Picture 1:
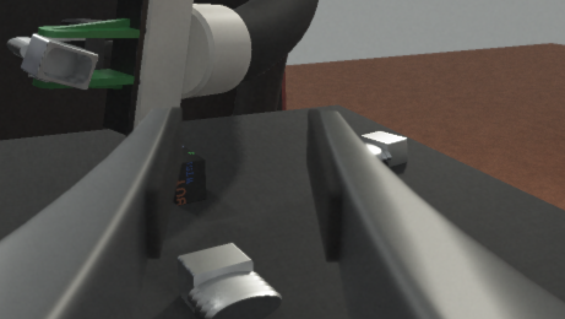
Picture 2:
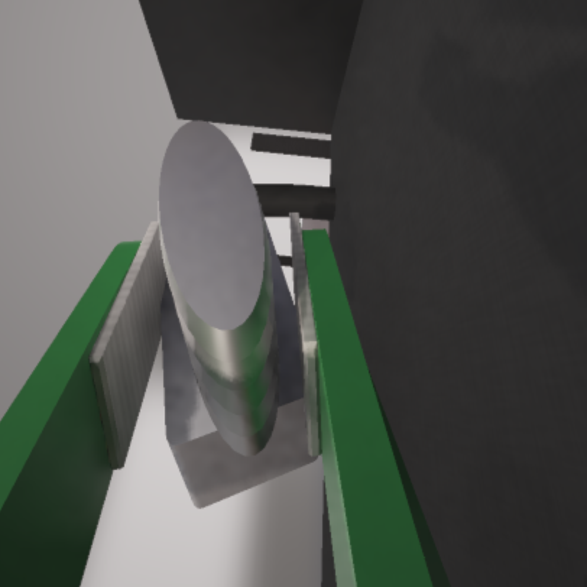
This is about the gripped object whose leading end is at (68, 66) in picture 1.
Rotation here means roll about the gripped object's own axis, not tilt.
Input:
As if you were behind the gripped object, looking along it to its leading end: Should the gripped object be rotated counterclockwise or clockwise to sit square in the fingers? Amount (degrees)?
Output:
14° clockwise
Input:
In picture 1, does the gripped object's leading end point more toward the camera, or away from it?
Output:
toward
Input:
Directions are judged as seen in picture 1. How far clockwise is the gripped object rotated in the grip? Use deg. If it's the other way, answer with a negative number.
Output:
14
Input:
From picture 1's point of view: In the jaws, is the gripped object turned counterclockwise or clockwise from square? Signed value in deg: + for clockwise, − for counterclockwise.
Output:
14
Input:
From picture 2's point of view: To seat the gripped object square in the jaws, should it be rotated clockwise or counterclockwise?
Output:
clockwise
